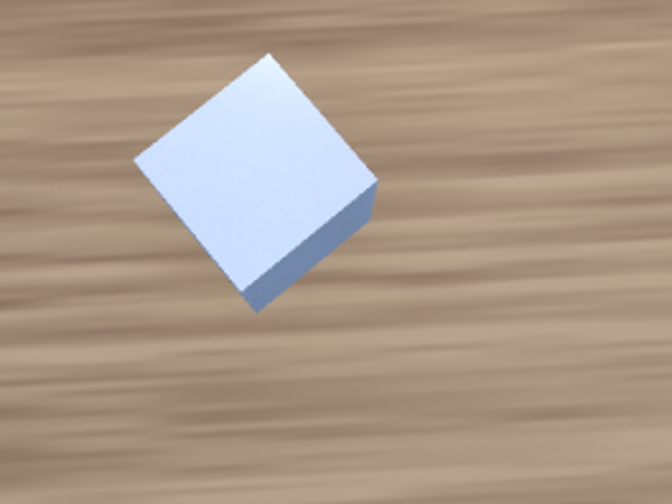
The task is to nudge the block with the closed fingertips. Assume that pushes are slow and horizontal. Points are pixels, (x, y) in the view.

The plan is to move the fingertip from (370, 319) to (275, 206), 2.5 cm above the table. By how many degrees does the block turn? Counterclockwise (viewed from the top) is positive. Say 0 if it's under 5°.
0
